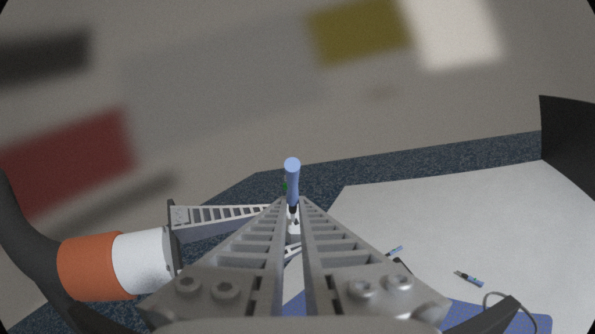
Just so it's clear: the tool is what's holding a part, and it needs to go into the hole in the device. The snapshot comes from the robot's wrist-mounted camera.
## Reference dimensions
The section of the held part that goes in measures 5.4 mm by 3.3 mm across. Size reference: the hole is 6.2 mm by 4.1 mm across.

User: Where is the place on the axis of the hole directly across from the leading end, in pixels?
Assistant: [295, 218]
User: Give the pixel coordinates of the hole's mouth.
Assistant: [295, 221]
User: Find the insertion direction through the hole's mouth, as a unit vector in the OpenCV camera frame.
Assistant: [-0.01, 0.65, 0.76]
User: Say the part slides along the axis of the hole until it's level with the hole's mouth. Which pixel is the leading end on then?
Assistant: [292, 222]
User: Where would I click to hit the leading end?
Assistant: [292, 219]
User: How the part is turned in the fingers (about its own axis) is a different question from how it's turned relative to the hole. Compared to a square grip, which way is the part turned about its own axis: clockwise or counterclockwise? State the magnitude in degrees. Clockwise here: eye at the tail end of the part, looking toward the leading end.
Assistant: Unclear from this view: probably between 22° clockwise and 19° counterclockwise. A closer look or another angle would help.
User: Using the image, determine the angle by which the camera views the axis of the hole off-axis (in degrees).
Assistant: 25°
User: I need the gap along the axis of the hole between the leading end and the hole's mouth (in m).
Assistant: 0.0068 m
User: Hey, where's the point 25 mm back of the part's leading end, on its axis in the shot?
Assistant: [292, 203]
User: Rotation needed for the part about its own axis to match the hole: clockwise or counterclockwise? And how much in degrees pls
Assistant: Hard to tell from this view: probably between 4° clockwise and 36° counterclockwise. A closer look or another angle would help.
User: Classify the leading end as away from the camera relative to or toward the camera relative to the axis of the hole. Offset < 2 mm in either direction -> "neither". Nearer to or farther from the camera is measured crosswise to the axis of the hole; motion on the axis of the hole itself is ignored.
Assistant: neither
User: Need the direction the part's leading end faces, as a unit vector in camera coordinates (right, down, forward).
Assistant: [-0.01, 0.65, 0.76]
